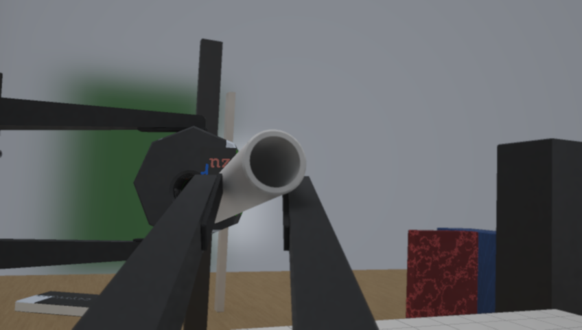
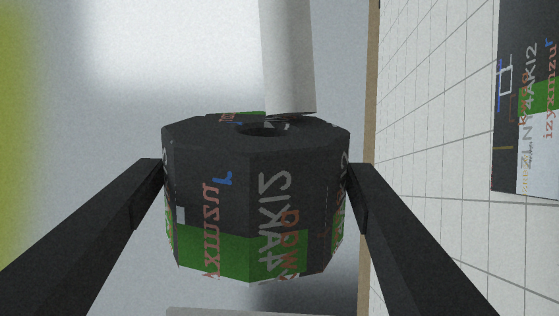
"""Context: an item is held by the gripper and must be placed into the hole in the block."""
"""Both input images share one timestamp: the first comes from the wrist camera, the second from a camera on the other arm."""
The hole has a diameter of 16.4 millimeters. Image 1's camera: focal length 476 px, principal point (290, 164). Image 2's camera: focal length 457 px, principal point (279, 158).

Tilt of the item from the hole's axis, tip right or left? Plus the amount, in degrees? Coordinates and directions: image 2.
Right, 5°
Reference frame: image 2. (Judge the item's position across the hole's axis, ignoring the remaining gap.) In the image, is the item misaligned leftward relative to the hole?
No
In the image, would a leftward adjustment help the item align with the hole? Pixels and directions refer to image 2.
Yes
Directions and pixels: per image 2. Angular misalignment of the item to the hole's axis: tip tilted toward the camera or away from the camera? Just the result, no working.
Toward
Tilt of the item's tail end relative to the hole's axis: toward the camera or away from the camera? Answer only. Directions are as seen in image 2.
Away
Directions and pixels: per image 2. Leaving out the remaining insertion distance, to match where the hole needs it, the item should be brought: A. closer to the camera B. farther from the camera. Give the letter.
A
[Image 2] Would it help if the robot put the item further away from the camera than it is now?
No
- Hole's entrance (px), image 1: (189, 190)
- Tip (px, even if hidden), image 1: (212, 206)
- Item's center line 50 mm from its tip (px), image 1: (229, 193)
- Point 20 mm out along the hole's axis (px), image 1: (181, 188)
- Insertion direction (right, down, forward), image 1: [-0.03, 0.09, 1.00]
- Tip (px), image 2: (291, 114)
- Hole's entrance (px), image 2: (266, 128)
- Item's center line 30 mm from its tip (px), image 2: (285, 18)
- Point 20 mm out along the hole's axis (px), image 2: (267, 59)
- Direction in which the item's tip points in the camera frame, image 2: [0.07, 1.00, 0.03]
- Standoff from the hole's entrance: 2.3 mm
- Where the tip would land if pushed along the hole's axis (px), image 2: (291, 121)
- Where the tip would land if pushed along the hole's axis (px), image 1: (212, 206)
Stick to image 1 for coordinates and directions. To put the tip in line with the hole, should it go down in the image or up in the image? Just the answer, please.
Up
